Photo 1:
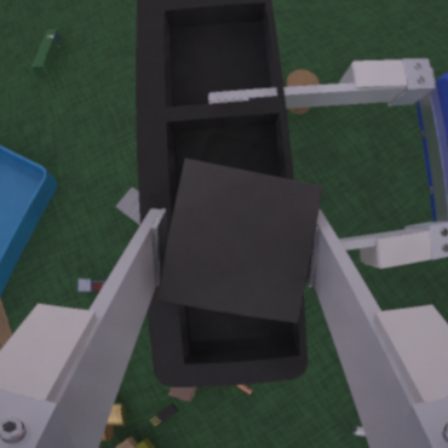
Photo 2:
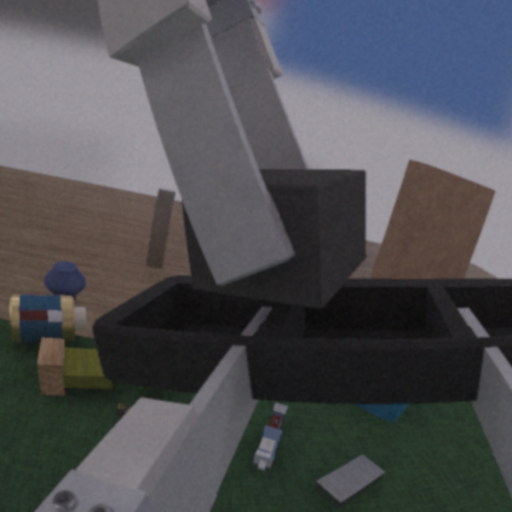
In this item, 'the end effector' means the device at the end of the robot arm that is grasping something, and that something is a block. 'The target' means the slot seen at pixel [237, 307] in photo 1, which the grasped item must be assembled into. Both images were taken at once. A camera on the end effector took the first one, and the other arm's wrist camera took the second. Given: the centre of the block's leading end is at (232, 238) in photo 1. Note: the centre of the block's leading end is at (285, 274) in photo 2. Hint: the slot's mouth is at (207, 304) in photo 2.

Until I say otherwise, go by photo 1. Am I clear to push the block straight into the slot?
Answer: No. Swing the block's tail end 6 degrees left, pivoting on its leading end. Twist it 15 degrees counterclockwise, as seen from its tail end. Shift the block 2 mm right and 32 mm down in the image. Then slide it straight in.

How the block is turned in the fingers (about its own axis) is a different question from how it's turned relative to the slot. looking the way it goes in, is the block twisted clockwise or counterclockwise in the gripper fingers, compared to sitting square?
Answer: clockwise

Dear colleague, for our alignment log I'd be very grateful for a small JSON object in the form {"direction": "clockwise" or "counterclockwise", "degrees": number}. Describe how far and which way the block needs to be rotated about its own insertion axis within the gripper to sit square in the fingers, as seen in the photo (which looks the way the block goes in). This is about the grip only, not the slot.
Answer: {"direction": "counterclockwise", "degrees": 11}

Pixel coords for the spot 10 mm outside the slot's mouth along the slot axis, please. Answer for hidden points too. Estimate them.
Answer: (238, 312)

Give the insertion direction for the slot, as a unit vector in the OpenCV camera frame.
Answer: [0.01, 0.20, 0.98]

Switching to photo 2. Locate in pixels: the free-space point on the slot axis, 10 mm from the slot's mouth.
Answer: (204, 279)

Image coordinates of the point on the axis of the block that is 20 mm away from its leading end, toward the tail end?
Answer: (281, 220)

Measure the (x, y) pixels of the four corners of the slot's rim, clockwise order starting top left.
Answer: (113, 324), (178, 283), (287, 286), (254, 335)

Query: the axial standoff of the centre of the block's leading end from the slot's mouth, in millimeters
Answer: 13

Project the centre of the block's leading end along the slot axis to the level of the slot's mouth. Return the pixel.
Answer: (287, 307)

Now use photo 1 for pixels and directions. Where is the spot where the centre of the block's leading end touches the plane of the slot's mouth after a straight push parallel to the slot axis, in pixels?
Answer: (232, 237)
